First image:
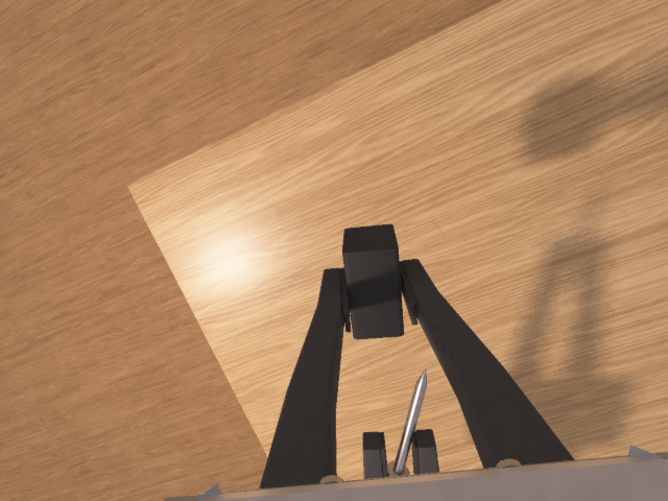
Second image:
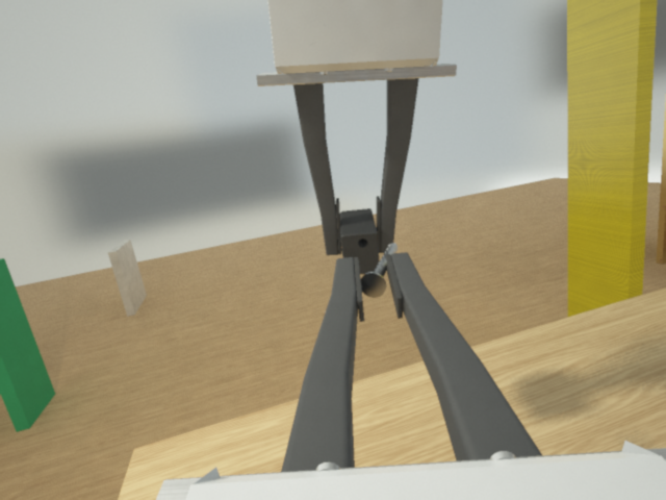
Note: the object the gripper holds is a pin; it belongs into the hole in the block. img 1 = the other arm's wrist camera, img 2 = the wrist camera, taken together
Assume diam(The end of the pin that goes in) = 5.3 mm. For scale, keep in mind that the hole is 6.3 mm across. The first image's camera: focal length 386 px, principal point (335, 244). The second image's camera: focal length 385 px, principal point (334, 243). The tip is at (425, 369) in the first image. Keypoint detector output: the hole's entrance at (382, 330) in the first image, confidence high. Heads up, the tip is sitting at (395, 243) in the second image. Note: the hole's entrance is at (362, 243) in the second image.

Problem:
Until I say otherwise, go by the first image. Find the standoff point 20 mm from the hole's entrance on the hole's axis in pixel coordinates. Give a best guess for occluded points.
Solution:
(385, 364)
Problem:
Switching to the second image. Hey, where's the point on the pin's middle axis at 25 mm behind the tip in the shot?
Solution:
(387, 258)
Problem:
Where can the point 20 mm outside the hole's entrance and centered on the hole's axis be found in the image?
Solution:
(364, 257)
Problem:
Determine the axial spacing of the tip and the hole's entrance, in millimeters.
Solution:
18.8
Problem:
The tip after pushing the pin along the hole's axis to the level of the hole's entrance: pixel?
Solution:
(391, 230)
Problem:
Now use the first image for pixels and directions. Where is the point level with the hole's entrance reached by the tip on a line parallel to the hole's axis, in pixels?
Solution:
(423, 336)
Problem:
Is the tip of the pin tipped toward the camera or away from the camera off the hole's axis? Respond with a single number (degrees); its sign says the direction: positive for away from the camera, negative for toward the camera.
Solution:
9
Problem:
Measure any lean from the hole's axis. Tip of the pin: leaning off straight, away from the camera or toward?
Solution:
Away
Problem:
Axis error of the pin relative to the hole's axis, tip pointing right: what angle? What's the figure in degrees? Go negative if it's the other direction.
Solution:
16
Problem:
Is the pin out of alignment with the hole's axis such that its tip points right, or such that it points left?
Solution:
Right
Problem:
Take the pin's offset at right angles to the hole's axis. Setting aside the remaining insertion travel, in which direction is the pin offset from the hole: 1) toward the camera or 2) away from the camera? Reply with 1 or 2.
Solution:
1
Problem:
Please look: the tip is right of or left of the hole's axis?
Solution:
Right
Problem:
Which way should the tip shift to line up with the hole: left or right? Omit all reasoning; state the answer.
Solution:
Left
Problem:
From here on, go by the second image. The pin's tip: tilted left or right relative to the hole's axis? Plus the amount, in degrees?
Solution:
15 degrees right
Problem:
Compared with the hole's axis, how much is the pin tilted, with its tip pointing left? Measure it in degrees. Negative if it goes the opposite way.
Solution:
-15
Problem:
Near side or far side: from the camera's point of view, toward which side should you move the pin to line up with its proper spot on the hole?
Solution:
Far side
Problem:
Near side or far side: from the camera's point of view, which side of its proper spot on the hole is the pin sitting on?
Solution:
Near side
